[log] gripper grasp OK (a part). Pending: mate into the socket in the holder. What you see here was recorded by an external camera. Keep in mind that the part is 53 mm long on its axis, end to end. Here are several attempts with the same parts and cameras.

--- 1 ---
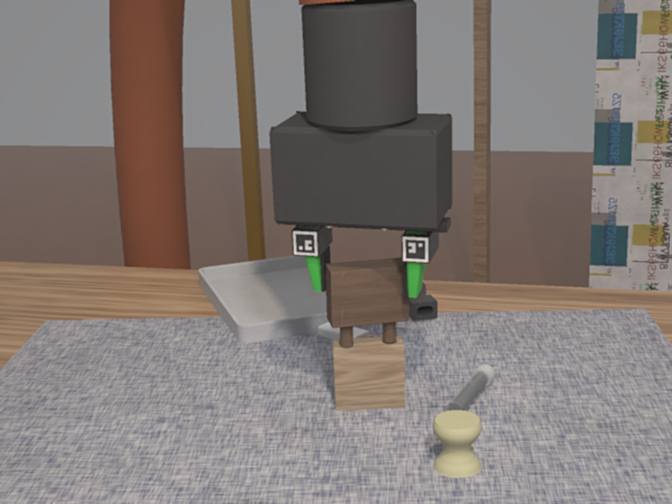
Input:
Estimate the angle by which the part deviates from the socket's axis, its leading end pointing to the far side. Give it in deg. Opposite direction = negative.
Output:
+1.5
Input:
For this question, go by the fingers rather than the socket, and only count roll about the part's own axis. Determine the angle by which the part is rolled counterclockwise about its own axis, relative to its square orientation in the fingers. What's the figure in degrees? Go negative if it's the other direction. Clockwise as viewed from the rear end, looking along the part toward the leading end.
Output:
+27.7

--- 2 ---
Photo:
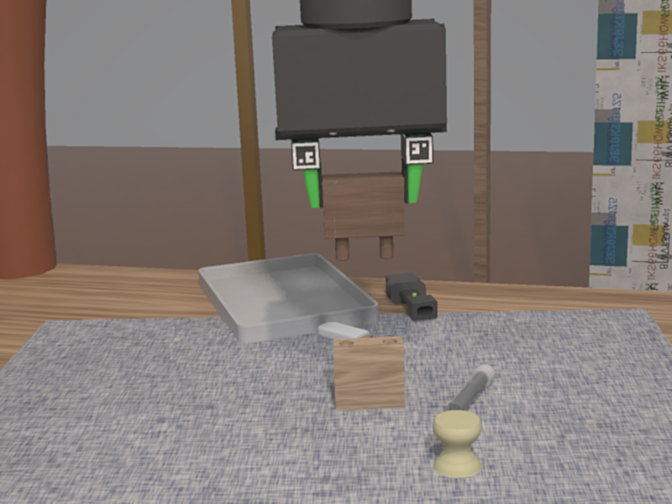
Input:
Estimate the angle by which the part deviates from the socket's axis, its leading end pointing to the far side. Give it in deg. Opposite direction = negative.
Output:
0.0
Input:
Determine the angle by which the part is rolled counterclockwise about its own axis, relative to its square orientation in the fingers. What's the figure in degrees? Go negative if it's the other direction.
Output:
0.0

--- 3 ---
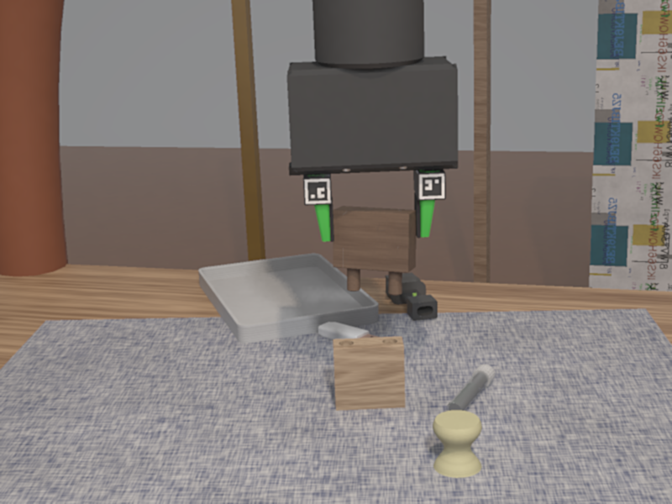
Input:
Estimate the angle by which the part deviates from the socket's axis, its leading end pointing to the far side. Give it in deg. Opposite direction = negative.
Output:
-4.7
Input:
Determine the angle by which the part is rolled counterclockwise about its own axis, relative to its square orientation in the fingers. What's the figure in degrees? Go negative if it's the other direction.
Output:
-21.1

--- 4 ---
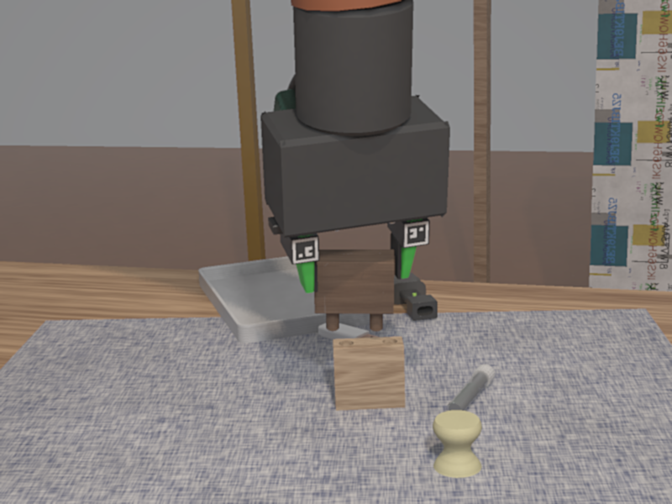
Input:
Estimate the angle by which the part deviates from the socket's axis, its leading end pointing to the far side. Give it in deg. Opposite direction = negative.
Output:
+11.8
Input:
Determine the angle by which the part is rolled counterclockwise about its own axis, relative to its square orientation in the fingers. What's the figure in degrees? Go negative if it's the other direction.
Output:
-18.1

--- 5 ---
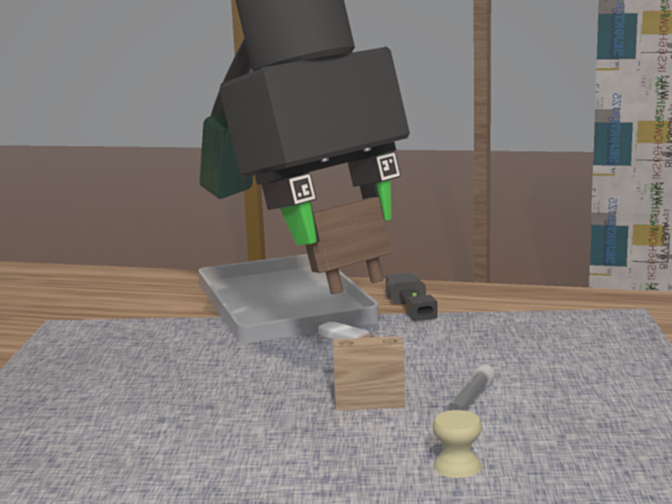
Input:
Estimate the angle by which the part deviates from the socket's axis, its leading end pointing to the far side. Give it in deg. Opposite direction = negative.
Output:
-10.3
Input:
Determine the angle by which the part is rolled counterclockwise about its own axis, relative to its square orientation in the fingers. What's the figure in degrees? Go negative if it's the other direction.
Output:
-19.9

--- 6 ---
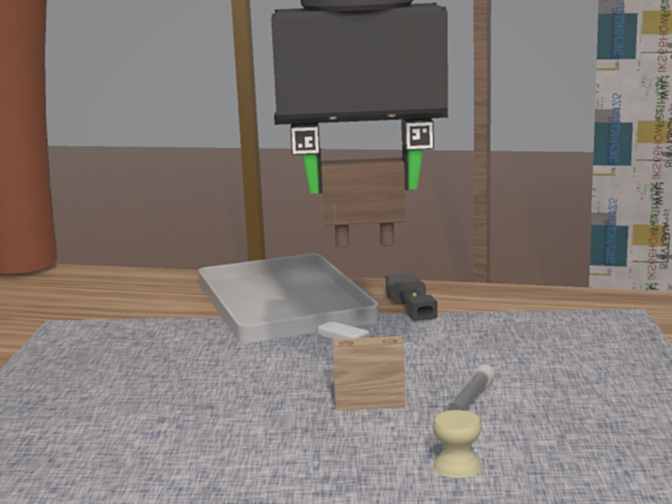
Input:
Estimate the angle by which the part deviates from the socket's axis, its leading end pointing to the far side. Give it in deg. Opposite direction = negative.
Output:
0.0
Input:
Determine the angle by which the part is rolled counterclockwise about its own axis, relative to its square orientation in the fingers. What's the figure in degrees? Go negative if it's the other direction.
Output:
0.0

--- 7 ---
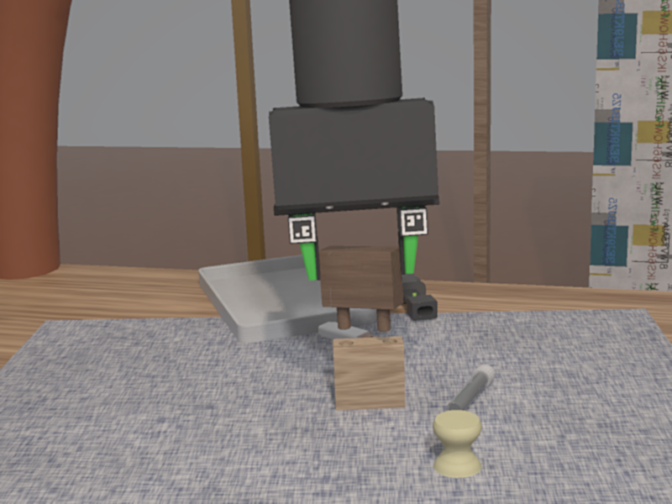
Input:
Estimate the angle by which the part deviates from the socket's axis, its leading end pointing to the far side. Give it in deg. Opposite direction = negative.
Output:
-5.6
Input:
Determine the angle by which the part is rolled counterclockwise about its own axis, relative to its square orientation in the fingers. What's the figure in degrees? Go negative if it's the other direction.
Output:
-25.2

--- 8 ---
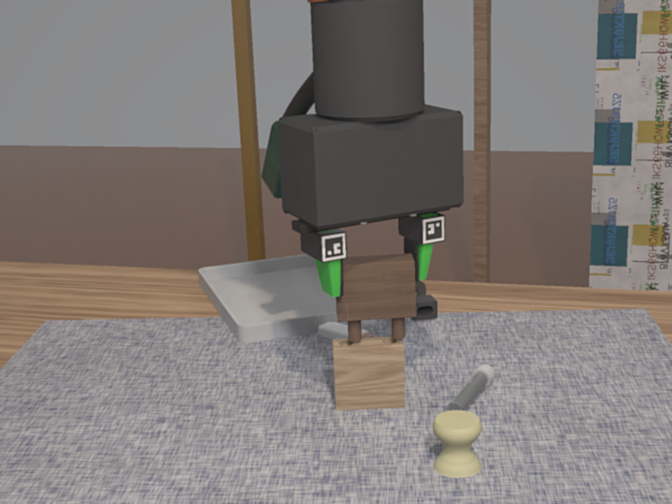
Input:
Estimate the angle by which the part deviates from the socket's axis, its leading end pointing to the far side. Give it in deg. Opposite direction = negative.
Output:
0.0
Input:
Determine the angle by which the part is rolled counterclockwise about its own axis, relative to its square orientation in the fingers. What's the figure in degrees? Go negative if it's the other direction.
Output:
-24.2
